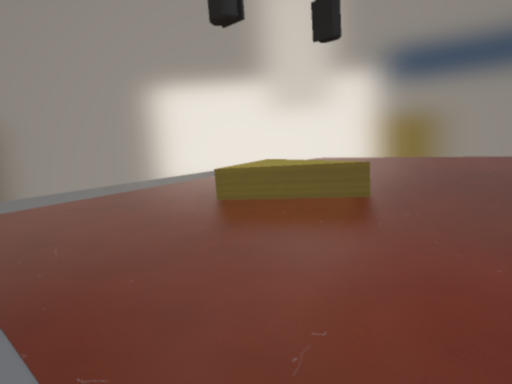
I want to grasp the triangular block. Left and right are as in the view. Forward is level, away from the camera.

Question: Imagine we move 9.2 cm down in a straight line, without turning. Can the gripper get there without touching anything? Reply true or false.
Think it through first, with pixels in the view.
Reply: Path of the gripper's tip: (283, 32) to (291, 155)
Height above the table: 11.9 cm to 2.8 cm
Nothing is in the way.
Answer: true
